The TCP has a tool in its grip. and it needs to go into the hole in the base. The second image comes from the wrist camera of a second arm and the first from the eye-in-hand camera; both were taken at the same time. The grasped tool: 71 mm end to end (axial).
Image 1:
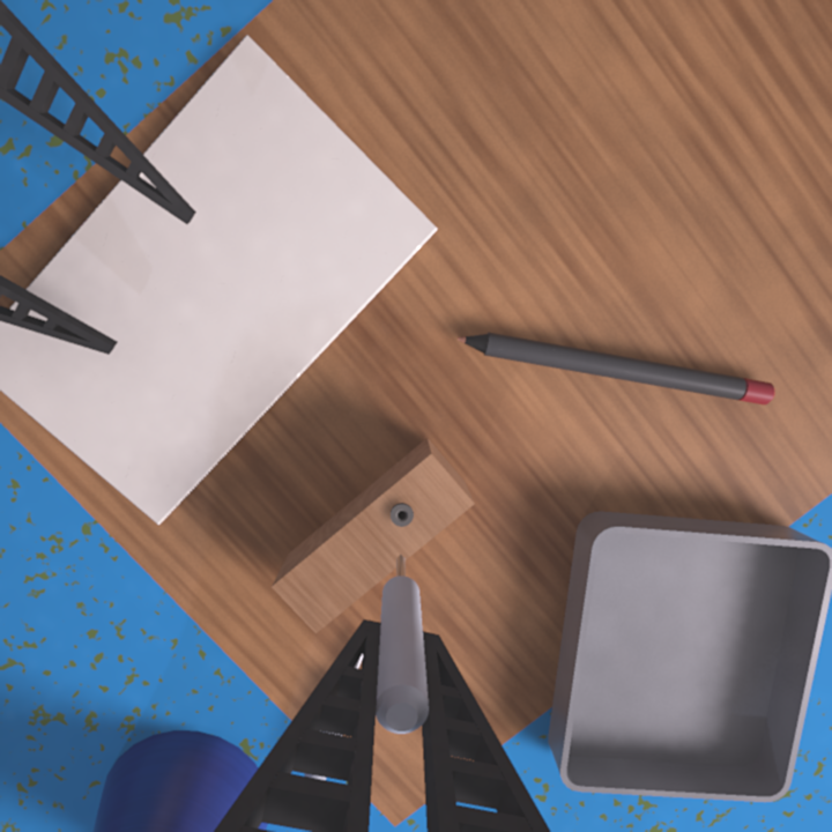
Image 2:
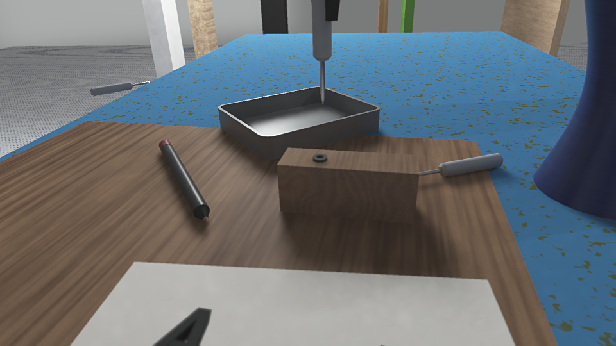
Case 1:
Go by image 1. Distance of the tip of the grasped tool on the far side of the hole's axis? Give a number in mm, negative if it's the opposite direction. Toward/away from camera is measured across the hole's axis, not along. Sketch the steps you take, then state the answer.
Image 1: leading end at (400, 554), hole at (401, 515)
Image 2: leading end at (322, 104), hole at (320, 156)
Let g be the gap along the axis, d the offset away from image 1's camera, and s the offset to the right in image 1
s ≈ -0.5 mm
In image 1 it looks 11.6 mm out along the axis: 0.32 g + 0.95 d = 11.6
In image 2 it looks 27.6 mm out along the axis: 0.91 g + 0.26 d + 0.32 s = 27.6
Solving: g = 29.9 mm, d = 2.1 mm
Final answer: 2.1
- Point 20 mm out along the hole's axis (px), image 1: (402, 536)
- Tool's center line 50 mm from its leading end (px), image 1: (401, 648)
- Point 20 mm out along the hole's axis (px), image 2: (319, 122)
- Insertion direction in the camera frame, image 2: [0.03, 0.89, 0.45]
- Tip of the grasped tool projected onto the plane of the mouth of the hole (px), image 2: (323, 155)
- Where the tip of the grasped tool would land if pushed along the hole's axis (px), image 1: (400, 521)
